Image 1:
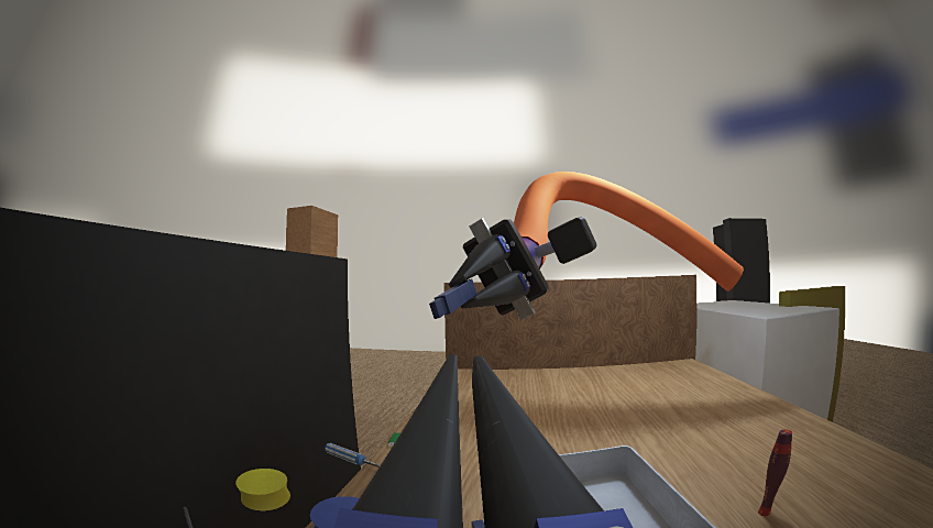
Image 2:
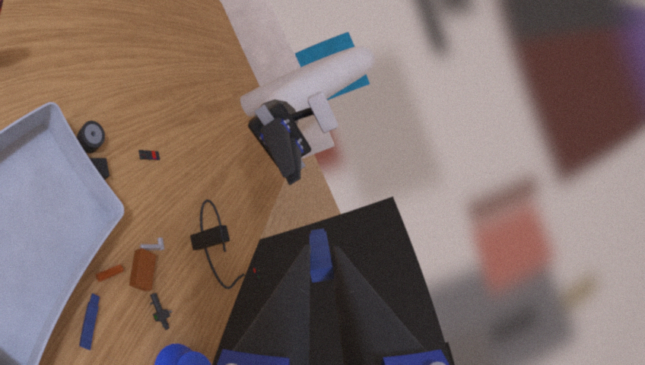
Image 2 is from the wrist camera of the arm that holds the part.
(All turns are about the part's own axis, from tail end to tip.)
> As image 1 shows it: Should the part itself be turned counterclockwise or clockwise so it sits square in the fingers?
counterclockwise
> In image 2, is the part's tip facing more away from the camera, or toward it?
away
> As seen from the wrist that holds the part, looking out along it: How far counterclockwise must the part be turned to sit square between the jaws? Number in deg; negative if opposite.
-13
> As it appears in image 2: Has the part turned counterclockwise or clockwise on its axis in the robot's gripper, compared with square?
counterclockwise
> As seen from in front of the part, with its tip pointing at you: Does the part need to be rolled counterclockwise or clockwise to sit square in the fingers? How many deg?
counterclockwise, 13 degrees
